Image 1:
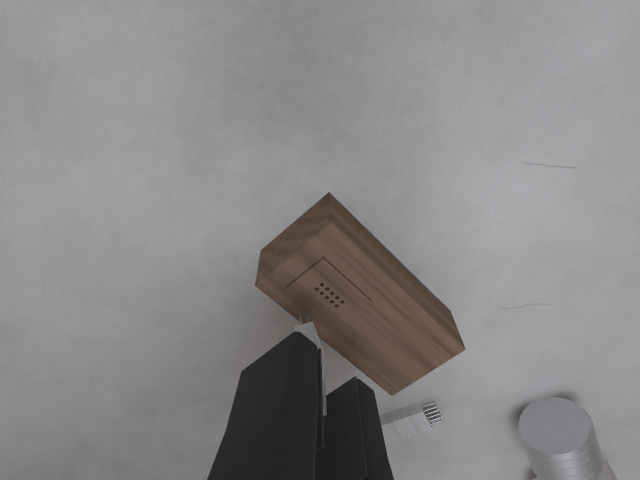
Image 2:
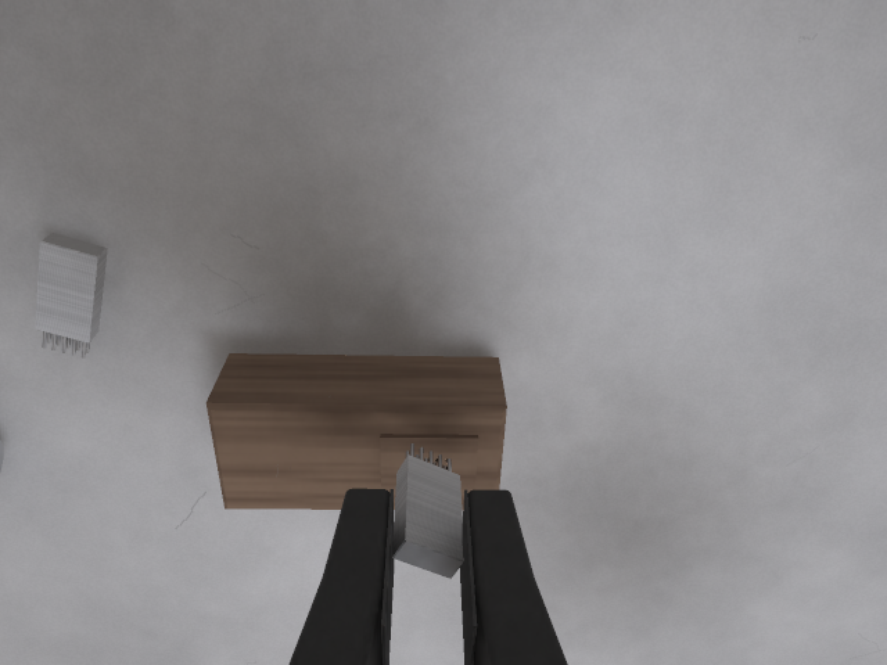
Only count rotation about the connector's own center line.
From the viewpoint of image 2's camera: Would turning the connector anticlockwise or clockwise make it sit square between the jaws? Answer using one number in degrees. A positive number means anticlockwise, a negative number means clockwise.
27
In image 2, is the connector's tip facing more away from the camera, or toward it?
Away
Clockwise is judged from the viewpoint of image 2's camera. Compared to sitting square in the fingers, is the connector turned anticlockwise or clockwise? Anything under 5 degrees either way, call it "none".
Clockwise
